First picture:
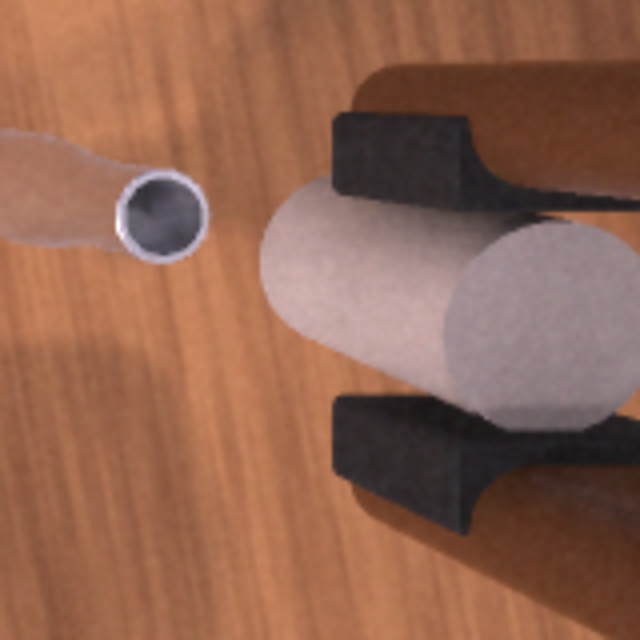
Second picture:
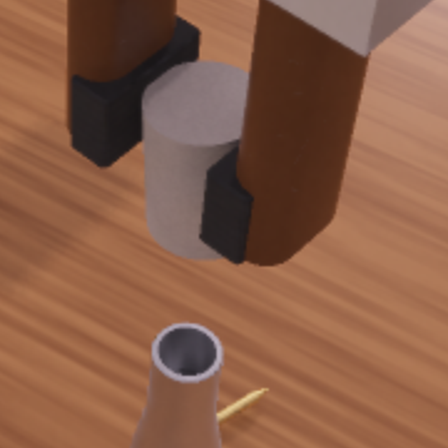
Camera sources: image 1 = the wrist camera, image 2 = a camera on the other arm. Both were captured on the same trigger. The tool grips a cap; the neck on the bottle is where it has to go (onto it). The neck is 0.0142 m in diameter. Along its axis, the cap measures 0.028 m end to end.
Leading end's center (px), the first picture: (345, 257)
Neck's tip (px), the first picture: (163, 216)
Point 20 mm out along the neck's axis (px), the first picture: (243, 233)
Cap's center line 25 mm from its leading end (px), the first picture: (522, 319)
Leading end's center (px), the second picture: (203, 218)
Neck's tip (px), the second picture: (187, 351)
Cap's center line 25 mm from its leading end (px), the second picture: (204, 116)
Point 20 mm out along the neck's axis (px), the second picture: (193, 291)
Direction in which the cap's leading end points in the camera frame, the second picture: [0.11, 0.71, 0.70]
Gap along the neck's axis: 41.2 mm
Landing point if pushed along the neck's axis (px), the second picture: (189, 348)
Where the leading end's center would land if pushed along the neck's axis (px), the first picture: (158, 217)

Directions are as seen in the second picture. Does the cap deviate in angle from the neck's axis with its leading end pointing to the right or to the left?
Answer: Right

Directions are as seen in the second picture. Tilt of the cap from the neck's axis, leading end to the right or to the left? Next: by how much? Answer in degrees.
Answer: Right, 4°

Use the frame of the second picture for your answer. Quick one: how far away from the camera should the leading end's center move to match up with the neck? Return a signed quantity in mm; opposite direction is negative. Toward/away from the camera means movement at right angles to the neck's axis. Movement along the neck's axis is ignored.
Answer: -0.7

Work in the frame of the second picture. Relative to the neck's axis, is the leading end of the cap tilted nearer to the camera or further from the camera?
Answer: Nearer
